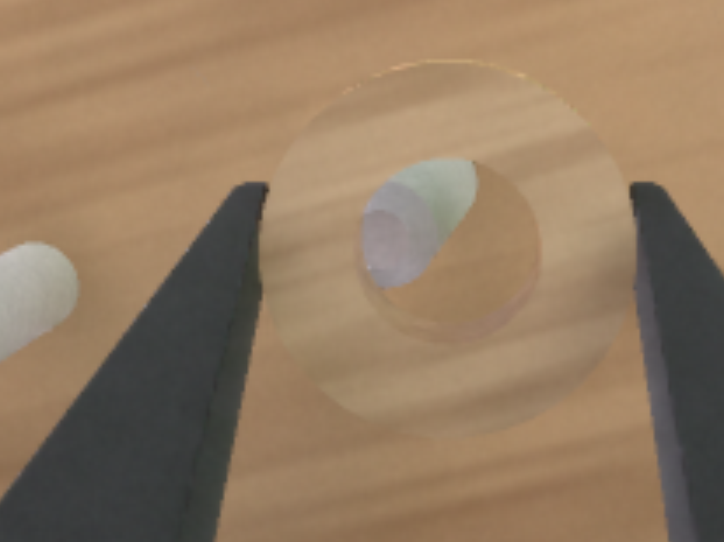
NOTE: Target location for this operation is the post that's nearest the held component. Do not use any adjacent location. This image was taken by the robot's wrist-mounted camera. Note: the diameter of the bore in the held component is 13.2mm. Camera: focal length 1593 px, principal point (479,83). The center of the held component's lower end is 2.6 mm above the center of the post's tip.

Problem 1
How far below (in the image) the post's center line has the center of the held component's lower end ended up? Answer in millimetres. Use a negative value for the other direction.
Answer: -1

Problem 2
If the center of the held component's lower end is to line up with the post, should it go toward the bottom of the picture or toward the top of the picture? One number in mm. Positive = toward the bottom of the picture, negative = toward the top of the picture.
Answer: +1

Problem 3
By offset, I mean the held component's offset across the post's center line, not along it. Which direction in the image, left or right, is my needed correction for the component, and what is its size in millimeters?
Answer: Left, 6 mm

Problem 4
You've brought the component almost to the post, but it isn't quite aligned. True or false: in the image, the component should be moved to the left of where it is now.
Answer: True
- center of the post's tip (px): (378,239)
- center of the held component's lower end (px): (449,236)
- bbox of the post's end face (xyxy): [349, 210, 408, 268]
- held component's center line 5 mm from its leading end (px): (448,246)
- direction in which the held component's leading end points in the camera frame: [0.00, -0.06, 1.00]
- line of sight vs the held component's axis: 9 degrees
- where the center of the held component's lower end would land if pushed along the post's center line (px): (454,229)
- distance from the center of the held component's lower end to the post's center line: 6 mm
